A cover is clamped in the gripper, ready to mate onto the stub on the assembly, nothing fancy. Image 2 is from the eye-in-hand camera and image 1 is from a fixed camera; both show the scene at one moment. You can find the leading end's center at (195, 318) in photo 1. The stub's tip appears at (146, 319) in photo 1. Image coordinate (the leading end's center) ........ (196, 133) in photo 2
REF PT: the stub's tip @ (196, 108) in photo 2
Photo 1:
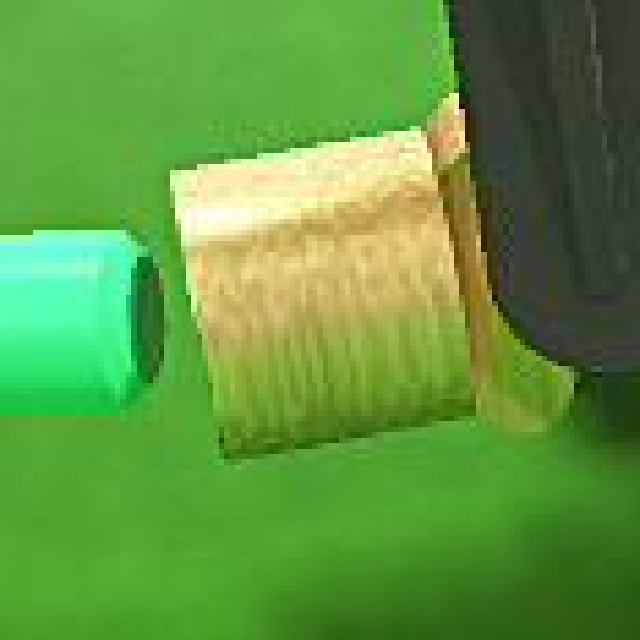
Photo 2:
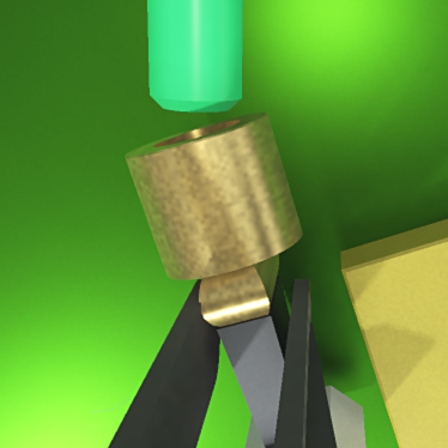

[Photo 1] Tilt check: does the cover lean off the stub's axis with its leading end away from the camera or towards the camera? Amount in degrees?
towards, 16°
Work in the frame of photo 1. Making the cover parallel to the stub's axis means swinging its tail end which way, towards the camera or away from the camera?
towards
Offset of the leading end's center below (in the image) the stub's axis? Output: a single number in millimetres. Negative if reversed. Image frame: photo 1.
0
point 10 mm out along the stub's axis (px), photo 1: (258, 315)
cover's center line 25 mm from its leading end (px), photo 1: (476, 266)
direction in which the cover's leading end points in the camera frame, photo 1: [-0.97, 0.19, -0.17]
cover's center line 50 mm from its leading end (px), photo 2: (277, 385)
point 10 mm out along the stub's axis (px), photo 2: (196, 165)
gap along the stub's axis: 4 mm
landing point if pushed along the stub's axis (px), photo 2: (196, 107)
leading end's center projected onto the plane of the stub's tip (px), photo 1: (146, 320)
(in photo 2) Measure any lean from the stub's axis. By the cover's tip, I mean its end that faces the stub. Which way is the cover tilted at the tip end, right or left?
Left
